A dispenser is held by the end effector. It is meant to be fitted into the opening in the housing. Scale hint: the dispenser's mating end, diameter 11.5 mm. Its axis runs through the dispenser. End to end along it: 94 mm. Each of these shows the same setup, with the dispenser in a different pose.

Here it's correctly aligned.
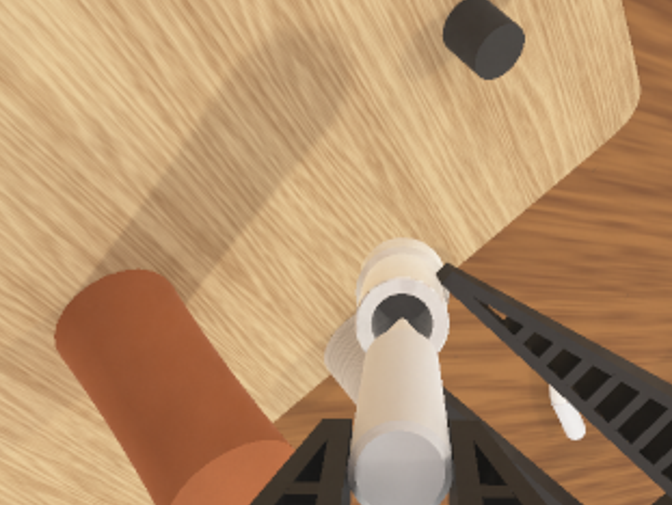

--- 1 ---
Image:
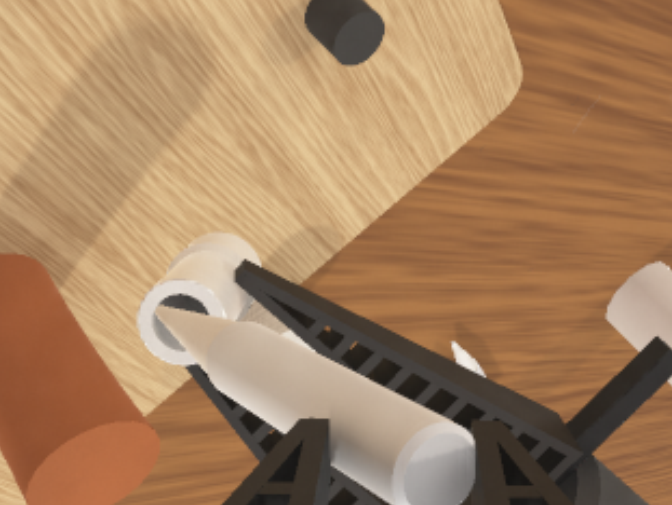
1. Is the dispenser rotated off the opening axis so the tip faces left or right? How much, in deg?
Left, 31 degrees
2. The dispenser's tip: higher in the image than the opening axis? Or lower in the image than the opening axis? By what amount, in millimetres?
Higher, 7.7 mm
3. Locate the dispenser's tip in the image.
(160, 311)
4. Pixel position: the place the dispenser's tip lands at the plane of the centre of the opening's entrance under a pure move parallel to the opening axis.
(183, 286)
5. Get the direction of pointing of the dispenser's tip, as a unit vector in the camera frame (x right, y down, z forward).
[-0.53, -0.27, 0.80]

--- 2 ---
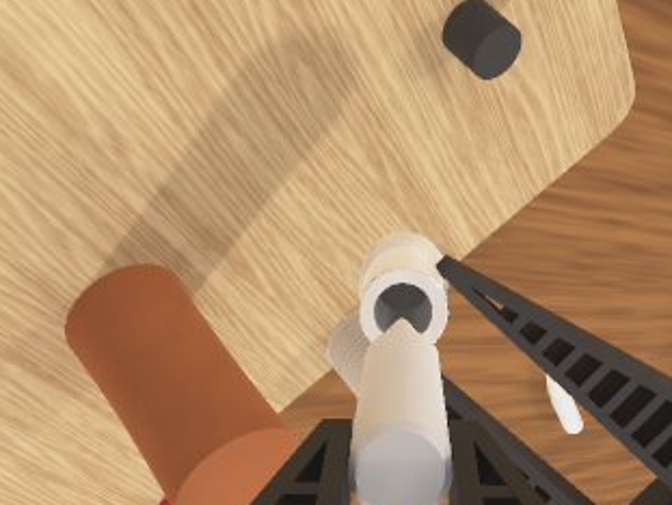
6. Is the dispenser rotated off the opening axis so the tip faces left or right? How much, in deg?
0 degrees
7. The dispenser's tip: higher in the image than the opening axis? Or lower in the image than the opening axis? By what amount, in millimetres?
Lower, 0.3 mm
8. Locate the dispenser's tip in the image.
(401, 324)
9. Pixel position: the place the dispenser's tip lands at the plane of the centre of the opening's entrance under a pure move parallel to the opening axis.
(402, 313)
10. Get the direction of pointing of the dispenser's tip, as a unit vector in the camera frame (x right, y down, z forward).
[0.00, -0.25, 0.97]

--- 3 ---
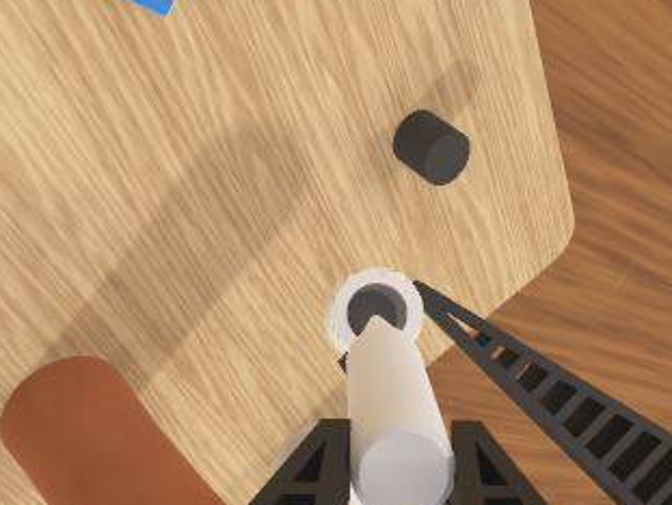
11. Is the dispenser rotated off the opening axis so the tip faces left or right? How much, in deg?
0 degrees
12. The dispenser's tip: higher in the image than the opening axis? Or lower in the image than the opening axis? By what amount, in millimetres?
Lower, 1.5 mm
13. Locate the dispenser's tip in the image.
(375, 320)
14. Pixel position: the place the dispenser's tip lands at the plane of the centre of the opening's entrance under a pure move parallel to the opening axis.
(375, 320)
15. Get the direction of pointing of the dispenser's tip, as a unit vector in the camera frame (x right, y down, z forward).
[-0.06, -0.26, 0.96]

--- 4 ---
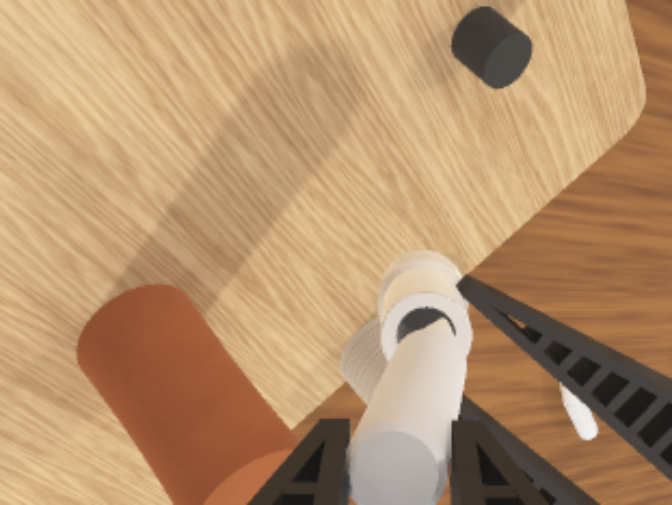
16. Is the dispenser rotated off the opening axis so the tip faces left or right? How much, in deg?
Right, 5 degrees
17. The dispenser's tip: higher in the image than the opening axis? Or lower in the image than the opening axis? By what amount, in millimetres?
Higher, 3.7 mm
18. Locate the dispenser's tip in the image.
(442, 323)
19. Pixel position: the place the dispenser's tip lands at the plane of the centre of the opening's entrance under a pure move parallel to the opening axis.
(441, 319)
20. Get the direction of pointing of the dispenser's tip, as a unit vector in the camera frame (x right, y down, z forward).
[0.10, -0.25, 0.96]
